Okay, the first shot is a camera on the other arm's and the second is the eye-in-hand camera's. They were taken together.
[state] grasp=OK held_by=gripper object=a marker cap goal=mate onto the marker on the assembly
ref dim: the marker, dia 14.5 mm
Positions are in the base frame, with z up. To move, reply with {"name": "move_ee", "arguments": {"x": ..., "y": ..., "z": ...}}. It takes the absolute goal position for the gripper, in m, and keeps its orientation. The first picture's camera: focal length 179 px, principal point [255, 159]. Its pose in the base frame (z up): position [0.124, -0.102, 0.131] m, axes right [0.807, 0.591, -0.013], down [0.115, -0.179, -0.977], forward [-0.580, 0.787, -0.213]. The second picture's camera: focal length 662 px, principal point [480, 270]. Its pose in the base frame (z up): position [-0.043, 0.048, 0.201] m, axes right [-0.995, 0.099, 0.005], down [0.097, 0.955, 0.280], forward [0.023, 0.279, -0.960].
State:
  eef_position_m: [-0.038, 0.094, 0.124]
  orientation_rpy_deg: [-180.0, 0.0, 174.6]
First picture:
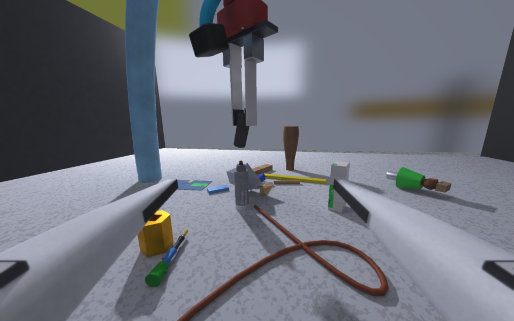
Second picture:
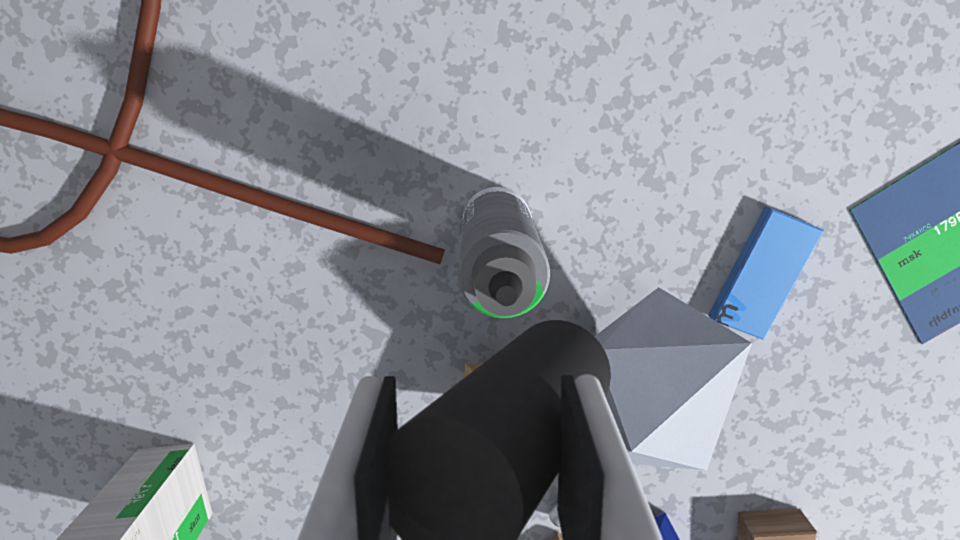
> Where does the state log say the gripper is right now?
[-0.038, 0.094, 0.124]
